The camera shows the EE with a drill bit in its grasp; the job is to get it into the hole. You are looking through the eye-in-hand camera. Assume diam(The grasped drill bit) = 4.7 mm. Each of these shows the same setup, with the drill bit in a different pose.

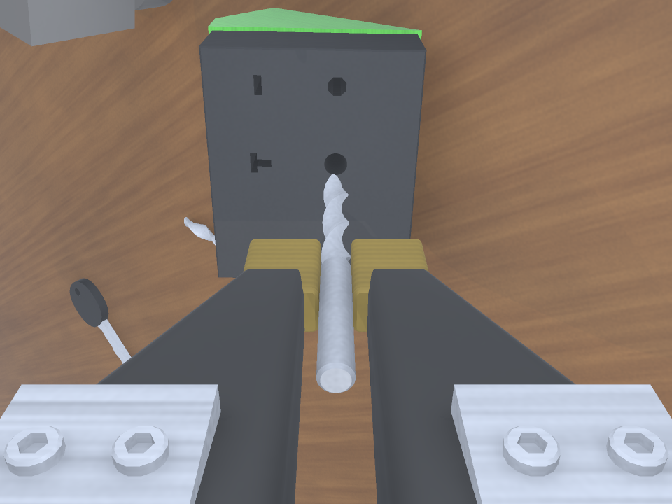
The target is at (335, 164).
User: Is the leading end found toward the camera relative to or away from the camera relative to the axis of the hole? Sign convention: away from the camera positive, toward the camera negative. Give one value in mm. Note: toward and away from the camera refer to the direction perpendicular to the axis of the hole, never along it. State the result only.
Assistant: -4.4

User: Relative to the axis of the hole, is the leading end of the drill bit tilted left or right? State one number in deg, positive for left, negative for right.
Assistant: 0

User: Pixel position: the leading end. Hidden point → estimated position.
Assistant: (335, 184)

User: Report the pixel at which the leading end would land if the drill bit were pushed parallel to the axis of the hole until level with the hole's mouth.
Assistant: (335, 145)

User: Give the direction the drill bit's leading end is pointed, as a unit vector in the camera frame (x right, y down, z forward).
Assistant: [0.00, -0.49, 0.87]

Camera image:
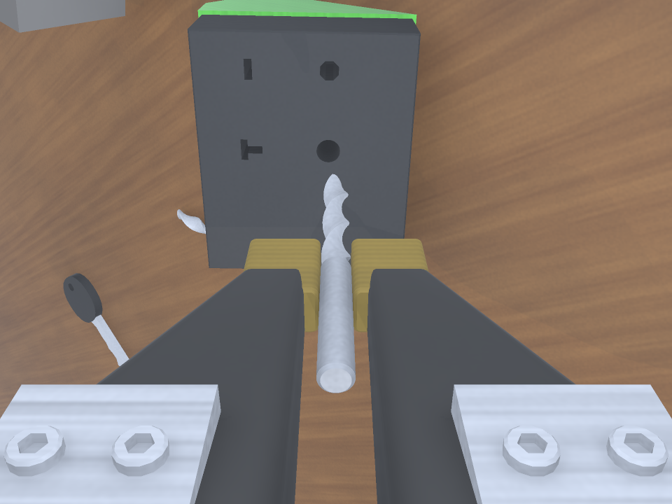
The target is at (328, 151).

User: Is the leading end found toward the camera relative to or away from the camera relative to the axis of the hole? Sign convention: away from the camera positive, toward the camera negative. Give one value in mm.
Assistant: -0.6

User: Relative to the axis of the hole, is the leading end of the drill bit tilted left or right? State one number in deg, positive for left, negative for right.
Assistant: 0

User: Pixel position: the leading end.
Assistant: (335, 184)

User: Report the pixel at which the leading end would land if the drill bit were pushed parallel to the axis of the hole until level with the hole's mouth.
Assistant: (335, 148)

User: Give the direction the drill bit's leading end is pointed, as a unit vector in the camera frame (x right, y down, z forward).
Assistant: [0.00, -0.49, 0.87]

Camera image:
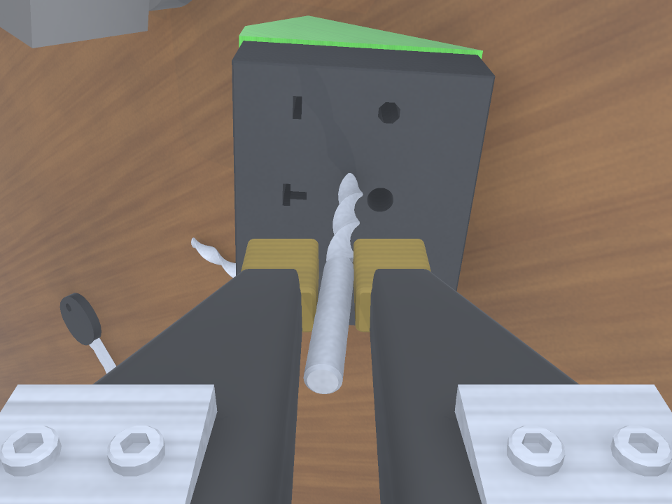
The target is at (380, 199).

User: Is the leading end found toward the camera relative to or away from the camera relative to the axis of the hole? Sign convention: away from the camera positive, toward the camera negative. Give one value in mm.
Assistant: -4.4

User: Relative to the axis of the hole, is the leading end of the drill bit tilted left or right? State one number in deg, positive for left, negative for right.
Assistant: -5

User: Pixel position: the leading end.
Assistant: (352, 183)

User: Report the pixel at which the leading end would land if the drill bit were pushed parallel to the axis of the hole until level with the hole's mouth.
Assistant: (352, 182)

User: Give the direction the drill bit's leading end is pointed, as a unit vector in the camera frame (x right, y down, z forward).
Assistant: [0.08, -0.50, 0.86]

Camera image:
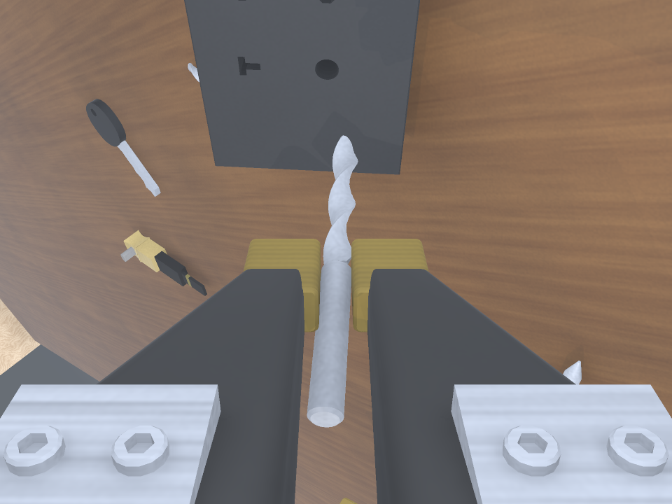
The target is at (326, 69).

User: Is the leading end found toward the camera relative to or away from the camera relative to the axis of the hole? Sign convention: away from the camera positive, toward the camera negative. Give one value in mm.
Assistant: -3.6

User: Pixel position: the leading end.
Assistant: (346, 145)

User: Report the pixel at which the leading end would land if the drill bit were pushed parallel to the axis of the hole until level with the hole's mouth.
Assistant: (352, 57)

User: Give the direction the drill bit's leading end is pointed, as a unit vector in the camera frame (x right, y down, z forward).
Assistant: [0.06, -0.71, 0.70]

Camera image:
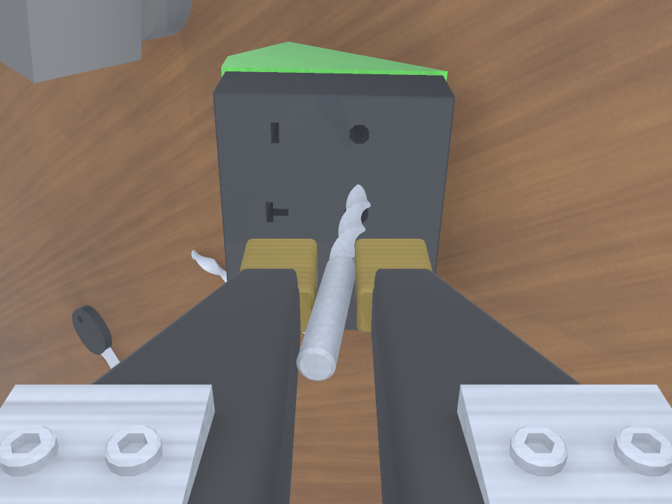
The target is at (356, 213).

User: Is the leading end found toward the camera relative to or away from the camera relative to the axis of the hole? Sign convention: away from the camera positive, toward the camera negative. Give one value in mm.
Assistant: -8.2

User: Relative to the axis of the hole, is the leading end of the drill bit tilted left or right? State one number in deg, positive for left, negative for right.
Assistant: -7

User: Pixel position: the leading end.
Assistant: (360, 195)

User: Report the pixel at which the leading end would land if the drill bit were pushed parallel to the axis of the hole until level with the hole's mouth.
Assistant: (359, 177)

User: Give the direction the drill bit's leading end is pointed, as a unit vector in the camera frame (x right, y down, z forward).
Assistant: [0.13, -0.43, 0.90]
